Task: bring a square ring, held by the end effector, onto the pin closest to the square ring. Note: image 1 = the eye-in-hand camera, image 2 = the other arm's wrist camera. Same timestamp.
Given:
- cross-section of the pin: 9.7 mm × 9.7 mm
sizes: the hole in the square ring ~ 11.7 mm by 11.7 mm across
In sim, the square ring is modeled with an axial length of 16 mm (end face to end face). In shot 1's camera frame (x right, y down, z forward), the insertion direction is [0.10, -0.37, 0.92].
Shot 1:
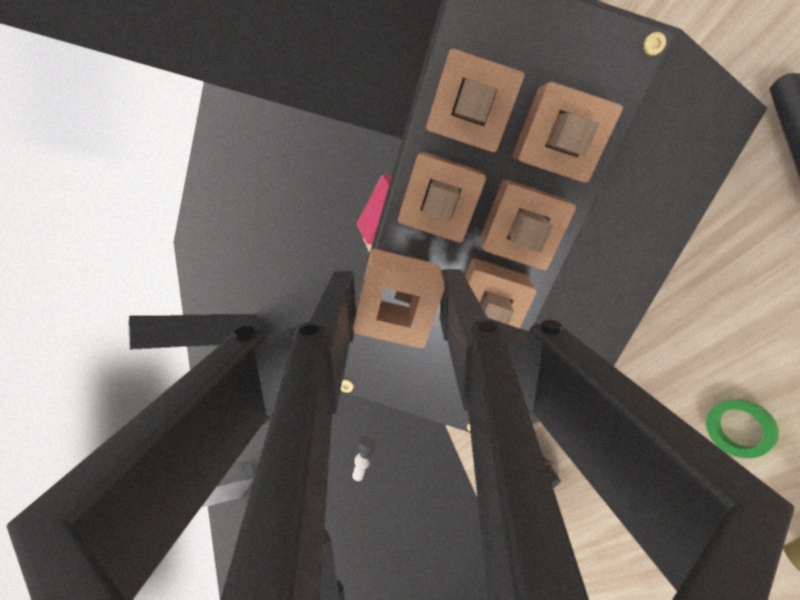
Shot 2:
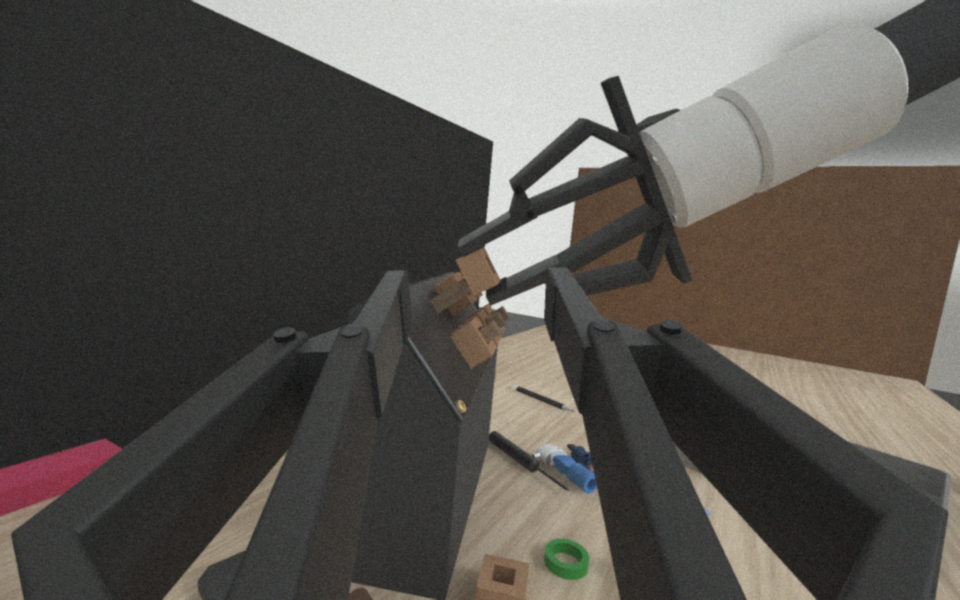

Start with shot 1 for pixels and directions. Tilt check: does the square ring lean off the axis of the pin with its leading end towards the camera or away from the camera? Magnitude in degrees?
0.8° towards

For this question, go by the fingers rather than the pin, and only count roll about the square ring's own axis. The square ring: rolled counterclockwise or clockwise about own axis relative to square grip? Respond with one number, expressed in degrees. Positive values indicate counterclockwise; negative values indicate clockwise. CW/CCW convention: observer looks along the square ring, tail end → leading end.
-15.8

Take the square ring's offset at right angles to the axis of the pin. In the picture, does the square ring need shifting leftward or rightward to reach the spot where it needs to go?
It needs shifting rightward.

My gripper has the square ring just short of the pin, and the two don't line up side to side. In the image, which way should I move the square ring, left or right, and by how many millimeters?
Right, 5 mm
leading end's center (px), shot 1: (397, 288)
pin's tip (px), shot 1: (410, 291)
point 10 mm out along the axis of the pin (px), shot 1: (408, 301)
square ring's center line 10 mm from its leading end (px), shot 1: (397, 300)
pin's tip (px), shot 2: (468, 284)
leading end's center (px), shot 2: (467, 276)
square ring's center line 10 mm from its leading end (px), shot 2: (481, 269)
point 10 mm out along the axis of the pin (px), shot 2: (481, 275)
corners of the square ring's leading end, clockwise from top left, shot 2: (455, 259), (462, 257), (479, 290), (473, 296)
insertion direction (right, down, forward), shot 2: [-0.82, 0.54, 0.19]
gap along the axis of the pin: 2 mm
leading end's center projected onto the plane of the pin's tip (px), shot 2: (464, 278)
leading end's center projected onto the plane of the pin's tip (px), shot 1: (398, 286)
